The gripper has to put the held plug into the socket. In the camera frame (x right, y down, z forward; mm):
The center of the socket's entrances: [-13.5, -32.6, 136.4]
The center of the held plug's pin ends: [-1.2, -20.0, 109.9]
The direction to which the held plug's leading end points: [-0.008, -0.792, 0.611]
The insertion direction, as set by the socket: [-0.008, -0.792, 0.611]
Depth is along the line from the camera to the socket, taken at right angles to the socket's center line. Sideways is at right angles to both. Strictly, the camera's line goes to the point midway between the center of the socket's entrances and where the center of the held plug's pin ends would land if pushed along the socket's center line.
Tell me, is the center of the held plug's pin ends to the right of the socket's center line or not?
Yes
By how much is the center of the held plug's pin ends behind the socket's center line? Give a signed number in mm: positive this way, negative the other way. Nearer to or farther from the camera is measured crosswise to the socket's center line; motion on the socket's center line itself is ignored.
-14.2
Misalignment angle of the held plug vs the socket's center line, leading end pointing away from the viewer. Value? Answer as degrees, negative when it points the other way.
0
